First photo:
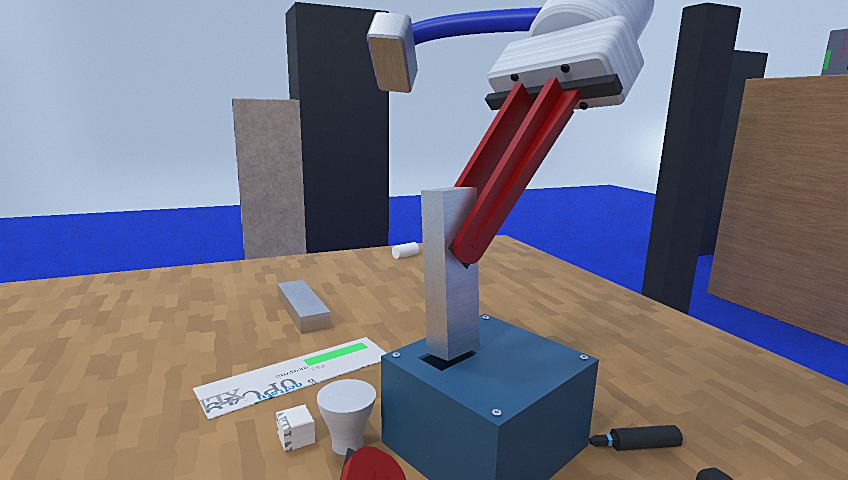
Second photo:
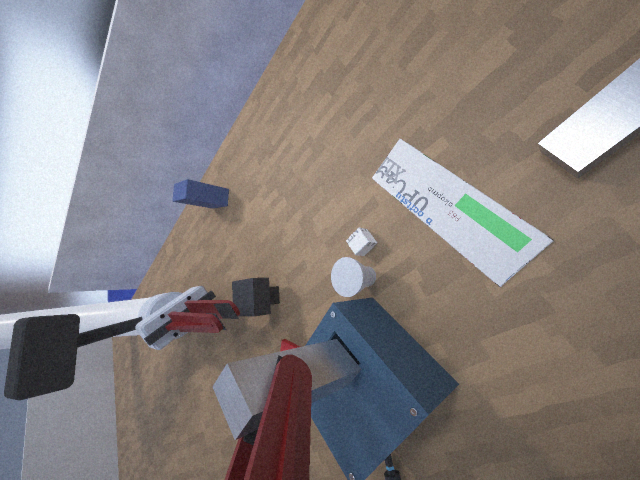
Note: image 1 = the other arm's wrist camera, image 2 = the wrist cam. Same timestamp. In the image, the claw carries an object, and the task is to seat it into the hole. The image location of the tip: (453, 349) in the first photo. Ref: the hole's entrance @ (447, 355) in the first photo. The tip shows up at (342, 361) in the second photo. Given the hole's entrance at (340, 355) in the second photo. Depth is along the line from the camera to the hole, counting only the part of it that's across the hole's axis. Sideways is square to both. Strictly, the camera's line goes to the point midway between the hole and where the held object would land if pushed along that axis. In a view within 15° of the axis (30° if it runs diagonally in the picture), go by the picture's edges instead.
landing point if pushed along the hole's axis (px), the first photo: (453, 353)
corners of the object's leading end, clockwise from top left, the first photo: (427, 352), (458, 339), (479, 346), (448, 360)
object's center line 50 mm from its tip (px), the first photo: (450, 254)
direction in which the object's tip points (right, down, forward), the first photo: [0.04, 0.98, 0.17]
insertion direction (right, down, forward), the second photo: [0.68, 0.08, 0.73]
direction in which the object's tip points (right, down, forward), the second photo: [0.61, 0.16, 0.77]
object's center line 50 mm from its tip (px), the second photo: (287, 380)
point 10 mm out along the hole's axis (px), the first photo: (448, 337)
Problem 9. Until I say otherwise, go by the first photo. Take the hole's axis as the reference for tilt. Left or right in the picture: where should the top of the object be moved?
Right
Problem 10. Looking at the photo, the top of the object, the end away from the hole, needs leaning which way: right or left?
right
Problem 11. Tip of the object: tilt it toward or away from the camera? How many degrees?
Away, 4.9°
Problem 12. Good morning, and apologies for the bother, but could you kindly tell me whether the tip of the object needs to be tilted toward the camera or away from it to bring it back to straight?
Away
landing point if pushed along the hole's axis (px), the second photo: (344, 360)
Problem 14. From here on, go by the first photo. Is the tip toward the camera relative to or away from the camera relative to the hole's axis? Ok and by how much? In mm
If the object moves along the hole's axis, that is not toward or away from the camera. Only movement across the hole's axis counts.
away, 2.8 mm
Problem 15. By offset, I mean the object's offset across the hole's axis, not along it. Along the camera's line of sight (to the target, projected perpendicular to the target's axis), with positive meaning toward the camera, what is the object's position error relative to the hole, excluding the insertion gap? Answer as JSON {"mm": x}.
{"mm": -2.8}
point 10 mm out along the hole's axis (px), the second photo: (330, 359)
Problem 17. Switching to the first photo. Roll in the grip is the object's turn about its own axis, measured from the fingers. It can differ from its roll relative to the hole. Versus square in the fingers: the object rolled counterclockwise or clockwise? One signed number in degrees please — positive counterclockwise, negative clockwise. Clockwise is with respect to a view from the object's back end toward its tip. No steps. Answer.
3.2
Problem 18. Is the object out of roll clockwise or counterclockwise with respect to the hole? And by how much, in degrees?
counterclockwise, 0.8°
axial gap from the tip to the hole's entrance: 2.0 mm
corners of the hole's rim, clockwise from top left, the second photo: (334, 332), (358, 363), (346, 379), (324, 348)
